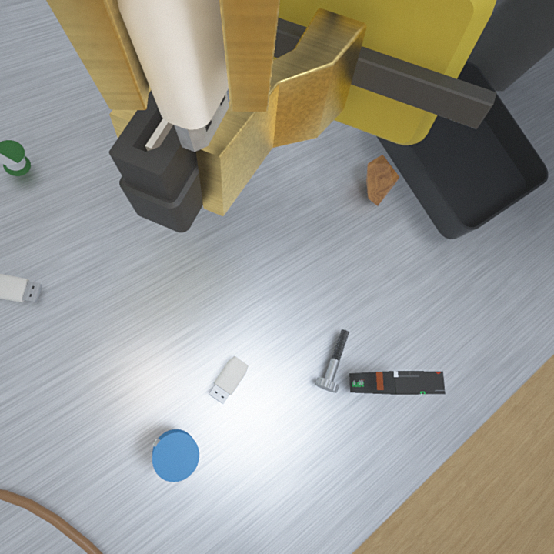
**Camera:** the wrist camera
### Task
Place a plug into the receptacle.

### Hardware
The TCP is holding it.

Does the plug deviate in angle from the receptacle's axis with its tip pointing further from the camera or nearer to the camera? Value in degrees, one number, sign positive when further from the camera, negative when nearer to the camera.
1.3
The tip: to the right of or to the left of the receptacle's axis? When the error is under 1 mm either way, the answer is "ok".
right
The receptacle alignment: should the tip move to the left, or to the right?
left
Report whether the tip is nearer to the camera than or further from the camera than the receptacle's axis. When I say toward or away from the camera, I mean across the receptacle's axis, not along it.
nearer
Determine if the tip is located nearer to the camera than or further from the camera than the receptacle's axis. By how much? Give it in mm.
5 mm nearer
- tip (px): [208, 123]
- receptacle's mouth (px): [160, 123]
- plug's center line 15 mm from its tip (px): [193, 62]
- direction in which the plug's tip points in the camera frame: [0.01, 0.29, 0.96]
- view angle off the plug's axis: 38.8°
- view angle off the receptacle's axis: 41.4°
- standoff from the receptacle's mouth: 3 mm
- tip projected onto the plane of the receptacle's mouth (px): [210, 134]
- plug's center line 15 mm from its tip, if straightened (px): [196, 60]
